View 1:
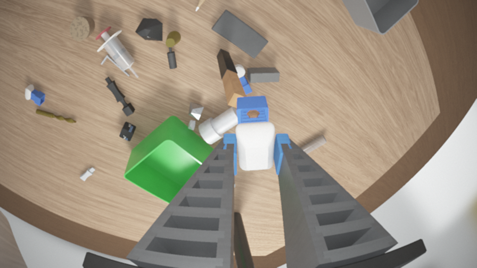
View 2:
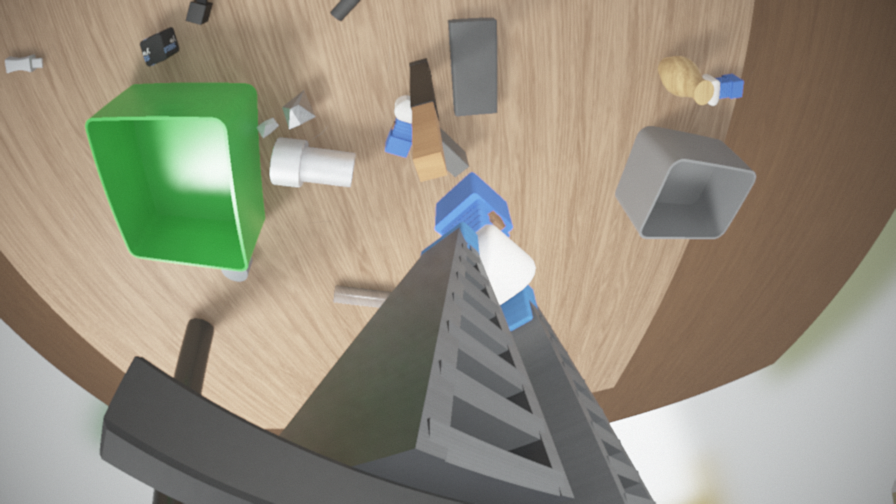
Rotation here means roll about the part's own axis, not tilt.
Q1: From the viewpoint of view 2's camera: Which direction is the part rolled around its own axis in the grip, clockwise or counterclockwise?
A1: Counterclockwise
